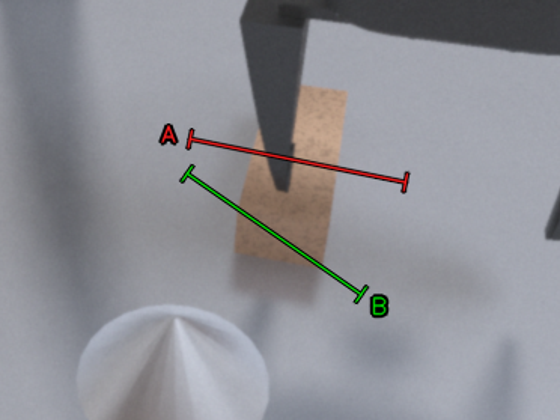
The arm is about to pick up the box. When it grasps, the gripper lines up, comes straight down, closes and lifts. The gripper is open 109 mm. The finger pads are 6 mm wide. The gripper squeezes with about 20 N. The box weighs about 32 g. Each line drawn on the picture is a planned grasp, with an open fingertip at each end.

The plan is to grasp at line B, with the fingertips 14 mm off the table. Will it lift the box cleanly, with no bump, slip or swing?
No.
